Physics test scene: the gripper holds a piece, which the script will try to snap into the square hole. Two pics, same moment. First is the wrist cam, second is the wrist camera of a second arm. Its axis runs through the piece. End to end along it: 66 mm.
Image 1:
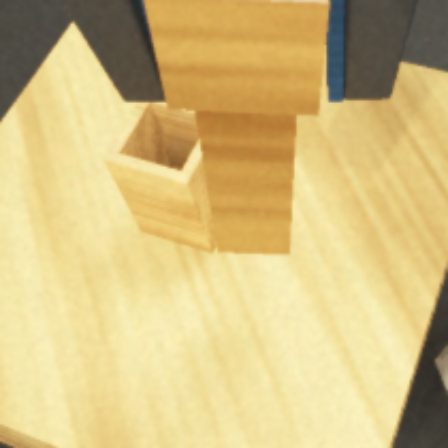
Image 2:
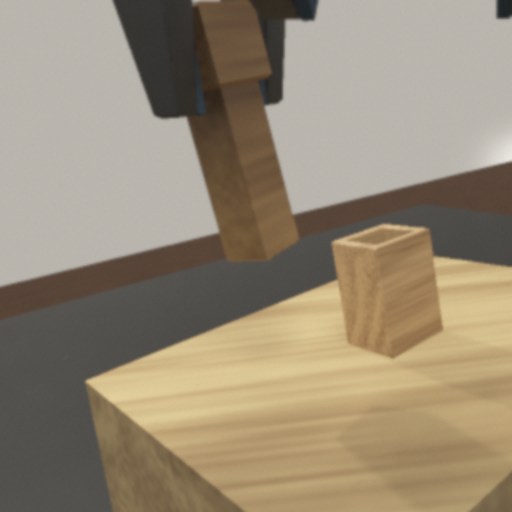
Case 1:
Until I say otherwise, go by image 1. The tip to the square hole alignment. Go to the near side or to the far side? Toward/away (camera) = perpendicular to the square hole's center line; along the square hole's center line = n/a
far side
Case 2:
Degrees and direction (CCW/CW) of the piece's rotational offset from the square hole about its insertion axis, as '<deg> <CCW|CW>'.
19 CCW
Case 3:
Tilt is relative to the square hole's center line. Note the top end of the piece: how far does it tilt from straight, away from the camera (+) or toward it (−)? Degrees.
-3°
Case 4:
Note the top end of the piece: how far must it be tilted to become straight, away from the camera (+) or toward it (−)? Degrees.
3°
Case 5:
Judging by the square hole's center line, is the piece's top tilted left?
no
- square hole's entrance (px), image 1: (164,134)
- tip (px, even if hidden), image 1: (255,224)
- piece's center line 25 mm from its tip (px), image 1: (252,148)
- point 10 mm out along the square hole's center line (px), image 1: (153,103)
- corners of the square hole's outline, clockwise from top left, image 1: (149,100), (210,116), (181,170), (118,152)
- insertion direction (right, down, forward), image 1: [0.06, 0.47, 0.88]
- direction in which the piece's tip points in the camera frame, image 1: [-0.03, 0.44, 0.90]
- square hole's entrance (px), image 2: (380,235)
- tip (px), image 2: (264,251)
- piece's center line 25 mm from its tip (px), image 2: (240,163)
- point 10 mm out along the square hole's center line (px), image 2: (375,201)
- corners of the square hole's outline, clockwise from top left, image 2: (344,240), (383,226), (416,230), (377,244)
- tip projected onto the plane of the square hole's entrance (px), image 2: (265,258)
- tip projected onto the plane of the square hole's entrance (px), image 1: (257,229)
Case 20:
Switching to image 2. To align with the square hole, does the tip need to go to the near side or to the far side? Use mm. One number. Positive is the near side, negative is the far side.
-2.4
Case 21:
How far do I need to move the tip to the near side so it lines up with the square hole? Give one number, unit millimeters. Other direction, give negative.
-2.4
